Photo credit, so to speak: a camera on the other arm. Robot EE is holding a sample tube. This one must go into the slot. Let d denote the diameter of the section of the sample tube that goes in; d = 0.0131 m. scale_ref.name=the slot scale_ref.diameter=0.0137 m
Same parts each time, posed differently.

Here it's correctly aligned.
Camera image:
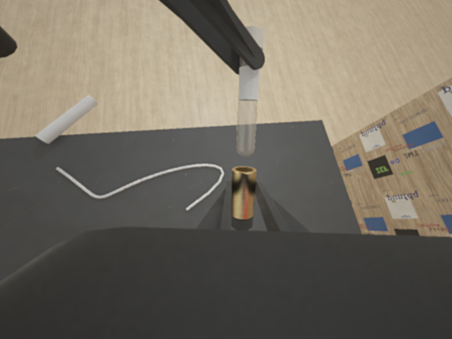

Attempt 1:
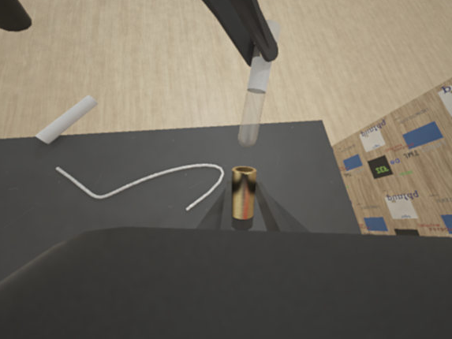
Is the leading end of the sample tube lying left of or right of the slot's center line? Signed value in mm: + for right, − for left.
0.1
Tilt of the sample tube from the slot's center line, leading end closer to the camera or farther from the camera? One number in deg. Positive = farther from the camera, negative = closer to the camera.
-5
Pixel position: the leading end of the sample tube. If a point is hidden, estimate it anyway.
[245, 147]
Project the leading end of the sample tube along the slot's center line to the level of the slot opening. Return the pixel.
[244, 169]
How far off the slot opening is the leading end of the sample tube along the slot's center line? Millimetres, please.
16.8 mm

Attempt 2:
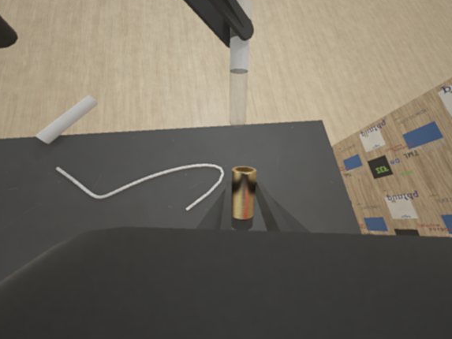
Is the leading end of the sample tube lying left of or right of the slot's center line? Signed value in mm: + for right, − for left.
-6.6
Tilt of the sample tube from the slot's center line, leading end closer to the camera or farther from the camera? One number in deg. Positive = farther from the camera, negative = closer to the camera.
-2
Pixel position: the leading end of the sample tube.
[237, 127]
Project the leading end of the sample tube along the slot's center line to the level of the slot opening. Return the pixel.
[235, 166]
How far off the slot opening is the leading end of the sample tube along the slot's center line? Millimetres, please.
30.0 mm

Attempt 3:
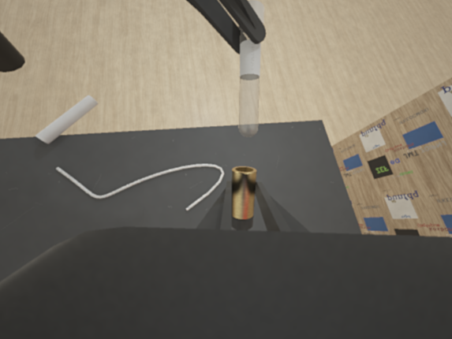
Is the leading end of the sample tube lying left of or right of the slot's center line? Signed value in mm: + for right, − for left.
1.5
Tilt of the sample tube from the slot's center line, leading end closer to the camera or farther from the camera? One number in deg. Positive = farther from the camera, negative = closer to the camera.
-6
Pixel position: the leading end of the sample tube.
[248, 137]
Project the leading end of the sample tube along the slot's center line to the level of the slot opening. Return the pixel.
[246, 171]
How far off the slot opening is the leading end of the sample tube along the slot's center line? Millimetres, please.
24.5 mm
